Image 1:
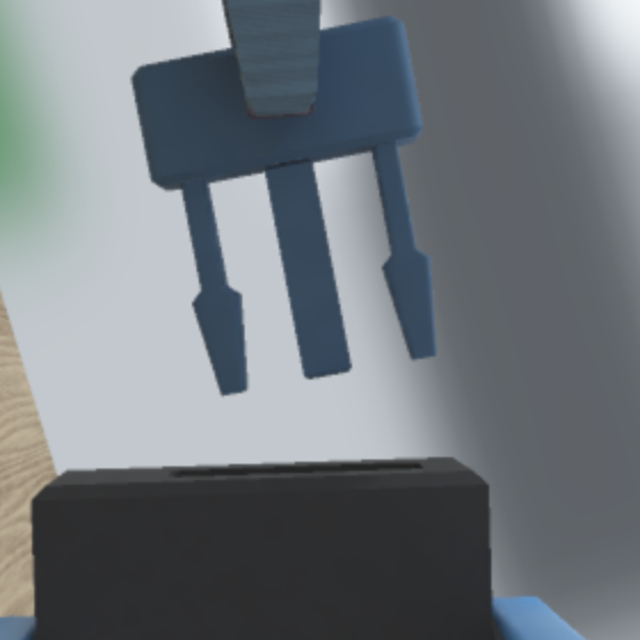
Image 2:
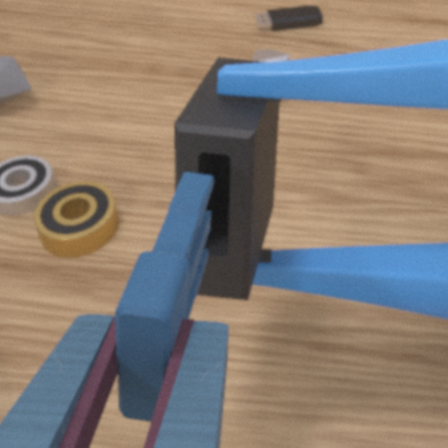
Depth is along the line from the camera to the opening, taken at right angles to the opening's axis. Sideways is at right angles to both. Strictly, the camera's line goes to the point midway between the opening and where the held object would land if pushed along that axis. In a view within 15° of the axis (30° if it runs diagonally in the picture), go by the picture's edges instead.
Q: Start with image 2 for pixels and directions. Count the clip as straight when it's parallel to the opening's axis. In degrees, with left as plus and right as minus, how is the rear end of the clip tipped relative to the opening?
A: -4°

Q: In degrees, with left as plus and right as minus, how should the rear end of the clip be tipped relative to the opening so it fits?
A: +4°

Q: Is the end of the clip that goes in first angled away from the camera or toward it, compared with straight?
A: toward

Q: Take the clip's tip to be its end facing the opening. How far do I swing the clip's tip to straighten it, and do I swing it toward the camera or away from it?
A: 8°, away from the camera

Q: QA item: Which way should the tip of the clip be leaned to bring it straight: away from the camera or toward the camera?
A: The tip should be leaned 8° away from the camera.

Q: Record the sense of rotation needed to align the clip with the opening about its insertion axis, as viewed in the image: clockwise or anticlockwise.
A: anticlockwise

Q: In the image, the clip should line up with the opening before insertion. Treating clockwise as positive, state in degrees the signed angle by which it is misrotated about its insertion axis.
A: +4°

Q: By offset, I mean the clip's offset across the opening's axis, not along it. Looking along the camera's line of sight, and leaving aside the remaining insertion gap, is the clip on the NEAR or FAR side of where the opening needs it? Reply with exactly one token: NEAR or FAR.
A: NEAR

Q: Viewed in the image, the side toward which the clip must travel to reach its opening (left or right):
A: Right

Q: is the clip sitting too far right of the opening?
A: no

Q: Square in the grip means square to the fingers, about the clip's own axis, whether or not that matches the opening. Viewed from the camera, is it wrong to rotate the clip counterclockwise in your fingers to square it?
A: No

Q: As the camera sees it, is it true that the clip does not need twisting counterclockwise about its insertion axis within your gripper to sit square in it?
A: No
